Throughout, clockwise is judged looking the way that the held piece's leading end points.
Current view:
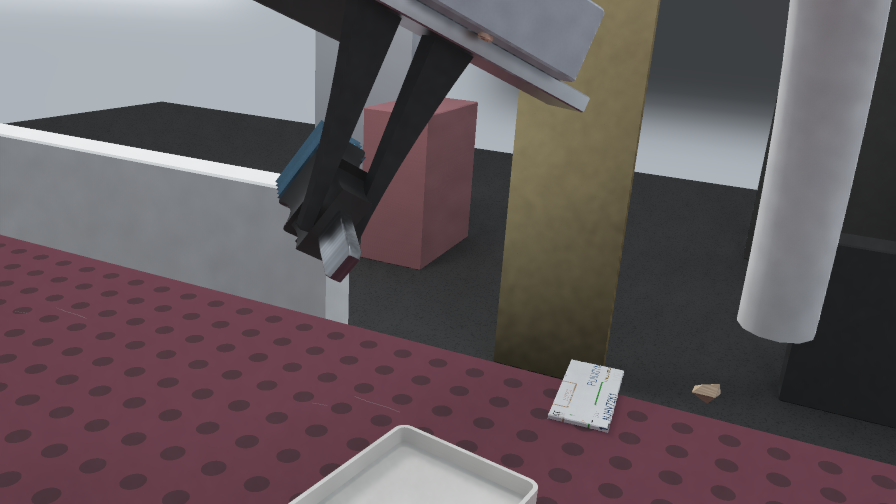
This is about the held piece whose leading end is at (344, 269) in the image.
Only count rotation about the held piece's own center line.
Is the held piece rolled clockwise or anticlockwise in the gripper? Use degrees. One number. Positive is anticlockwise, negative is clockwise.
7
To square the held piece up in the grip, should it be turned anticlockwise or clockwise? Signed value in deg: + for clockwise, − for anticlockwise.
7
